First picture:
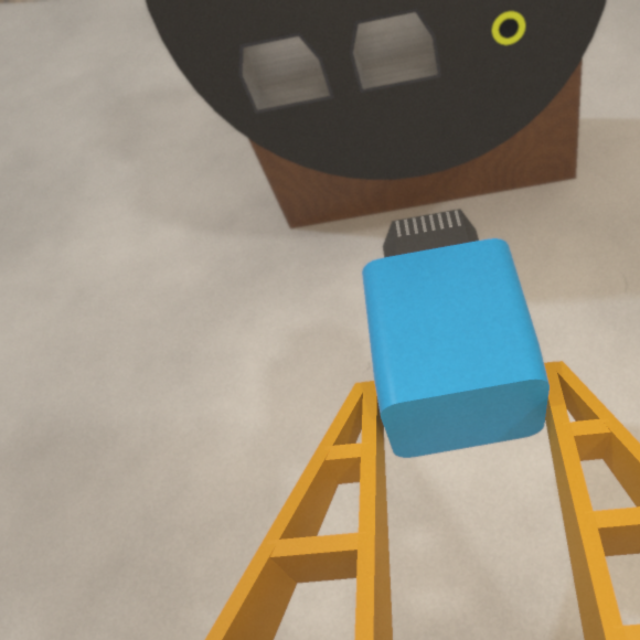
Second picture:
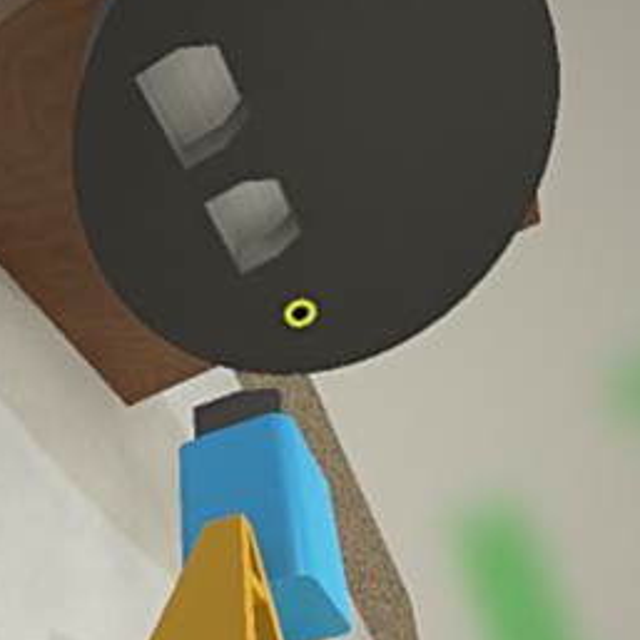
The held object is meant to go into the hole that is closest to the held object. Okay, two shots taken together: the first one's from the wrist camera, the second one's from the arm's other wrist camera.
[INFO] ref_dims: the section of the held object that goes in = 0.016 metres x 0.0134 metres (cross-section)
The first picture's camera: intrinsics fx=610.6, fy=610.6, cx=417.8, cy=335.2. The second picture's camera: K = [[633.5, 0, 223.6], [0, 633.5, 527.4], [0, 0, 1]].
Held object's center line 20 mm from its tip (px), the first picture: (449,337)
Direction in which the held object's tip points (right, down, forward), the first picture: [-0.14, -0.81, 0.57]
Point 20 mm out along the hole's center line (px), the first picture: (398,106)
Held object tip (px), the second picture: (251,422)
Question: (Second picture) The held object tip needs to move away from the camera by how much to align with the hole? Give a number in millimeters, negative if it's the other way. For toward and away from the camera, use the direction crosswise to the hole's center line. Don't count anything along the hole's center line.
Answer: -4.5
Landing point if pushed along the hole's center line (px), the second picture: (232,248)
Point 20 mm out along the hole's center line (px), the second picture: (264,281)
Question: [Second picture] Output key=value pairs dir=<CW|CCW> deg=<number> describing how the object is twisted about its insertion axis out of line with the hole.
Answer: dir=CW deg=3
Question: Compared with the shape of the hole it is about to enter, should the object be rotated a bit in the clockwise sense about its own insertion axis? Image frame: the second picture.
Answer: No
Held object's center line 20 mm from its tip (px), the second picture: (263,527)
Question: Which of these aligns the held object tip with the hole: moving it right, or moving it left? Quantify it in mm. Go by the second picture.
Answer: 5.4 mm right
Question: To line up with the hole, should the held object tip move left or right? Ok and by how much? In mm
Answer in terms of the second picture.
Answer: 5.4 mm right
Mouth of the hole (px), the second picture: (255,223)
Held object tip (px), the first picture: (429,242)
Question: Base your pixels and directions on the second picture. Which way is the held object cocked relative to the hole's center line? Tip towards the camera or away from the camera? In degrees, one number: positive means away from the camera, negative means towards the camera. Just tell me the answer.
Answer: -4
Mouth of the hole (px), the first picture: (393,51)
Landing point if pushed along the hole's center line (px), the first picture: (411,77)
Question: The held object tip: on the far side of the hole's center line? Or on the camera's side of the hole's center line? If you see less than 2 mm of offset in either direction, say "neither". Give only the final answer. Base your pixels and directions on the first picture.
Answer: Far side
